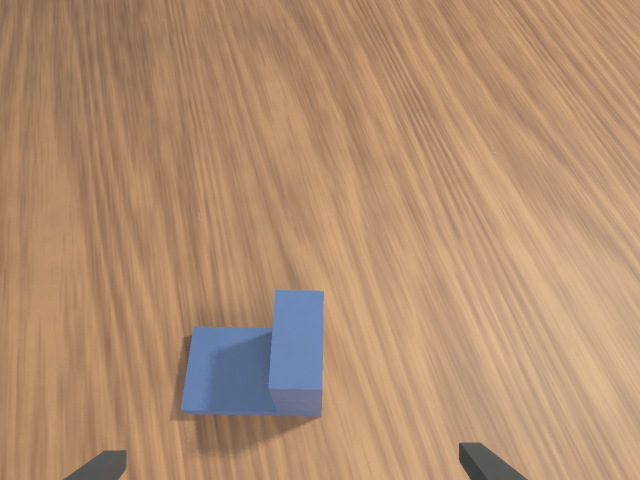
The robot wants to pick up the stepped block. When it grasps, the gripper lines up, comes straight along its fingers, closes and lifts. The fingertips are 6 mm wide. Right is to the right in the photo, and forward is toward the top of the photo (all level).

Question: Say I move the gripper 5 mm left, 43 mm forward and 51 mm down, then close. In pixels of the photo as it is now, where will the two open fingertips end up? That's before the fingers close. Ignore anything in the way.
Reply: [173, 363] and [404, 359]

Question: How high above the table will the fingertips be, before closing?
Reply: 78 mm

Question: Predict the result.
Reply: The fingers miss it, and close on air.

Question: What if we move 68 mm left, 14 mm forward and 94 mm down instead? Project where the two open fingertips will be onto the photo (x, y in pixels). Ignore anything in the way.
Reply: [60, 446] and [269, 441]

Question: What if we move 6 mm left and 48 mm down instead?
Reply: [153, 470] and [413, 465]
